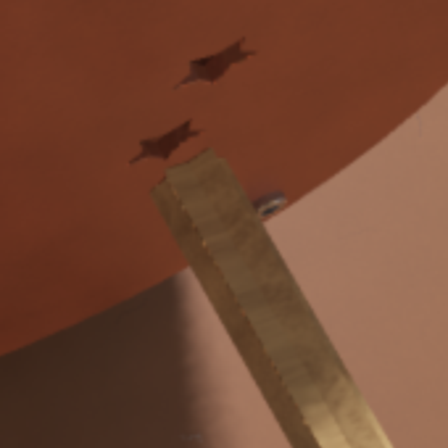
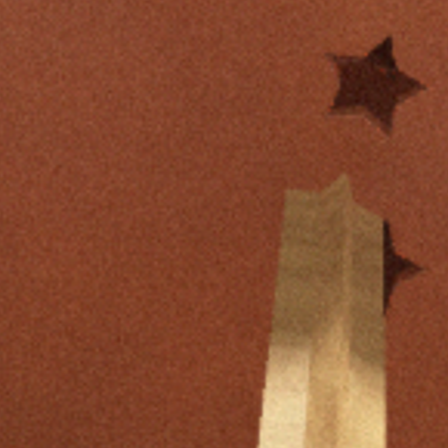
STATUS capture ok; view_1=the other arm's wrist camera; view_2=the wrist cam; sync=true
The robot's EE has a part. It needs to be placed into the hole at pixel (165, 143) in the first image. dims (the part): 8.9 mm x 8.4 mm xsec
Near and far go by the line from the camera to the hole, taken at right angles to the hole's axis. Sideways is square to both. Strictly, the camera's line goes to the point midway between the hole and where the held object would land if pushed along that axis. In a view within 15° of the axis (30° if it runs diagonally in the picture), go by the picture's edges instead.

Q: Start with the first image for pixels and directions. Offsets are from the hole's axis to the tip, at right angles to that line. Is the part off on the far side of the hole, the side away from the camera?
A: No
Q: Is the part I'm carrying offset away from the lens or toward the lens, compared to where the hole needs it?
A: It's offset toward the lens.
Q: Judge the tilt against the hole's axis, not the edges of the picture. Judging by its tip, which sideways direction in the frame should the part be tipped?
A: Right
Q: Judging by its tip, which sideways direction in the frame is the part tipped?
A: Left
